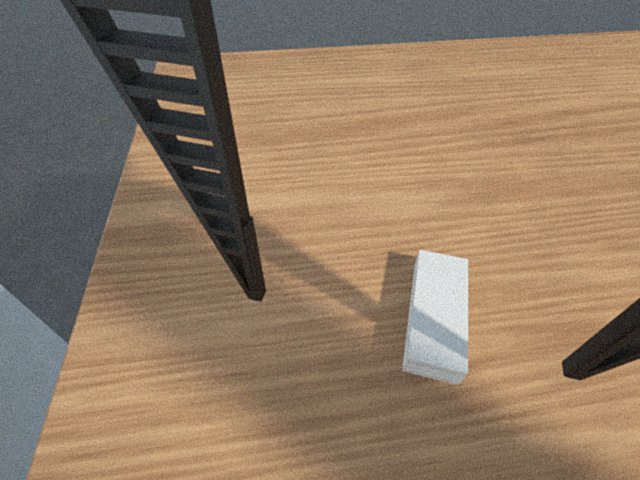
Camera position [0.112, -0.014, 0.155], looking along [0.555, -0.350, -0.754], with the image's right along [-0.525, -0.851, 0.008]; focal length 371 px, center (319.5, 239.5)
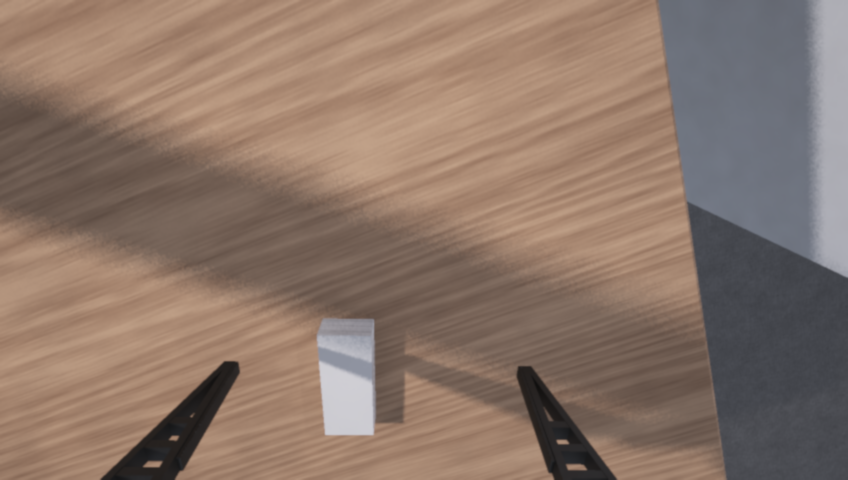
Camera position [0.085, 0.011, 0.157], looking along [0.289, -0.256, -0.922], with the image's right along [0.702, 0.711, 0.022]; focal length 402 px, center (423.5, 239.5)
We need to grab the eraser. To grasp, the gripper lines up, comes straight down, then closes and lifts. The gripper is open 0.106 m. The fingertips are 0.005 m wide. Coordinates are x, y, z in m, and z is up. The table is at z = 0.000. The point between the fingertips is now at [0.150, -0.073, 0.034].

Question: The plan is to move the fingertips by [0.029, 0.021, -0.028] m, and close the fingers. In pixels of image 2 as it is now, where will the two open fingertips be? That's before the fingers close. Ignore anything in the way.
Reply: [345, 334] and [578, 339]

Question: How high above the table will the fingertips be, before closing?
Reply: 0.006 m

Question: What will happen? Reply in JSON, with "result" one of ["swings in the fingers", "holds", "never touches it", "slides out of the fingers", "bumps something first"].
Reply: {"result": "bumps something first"}
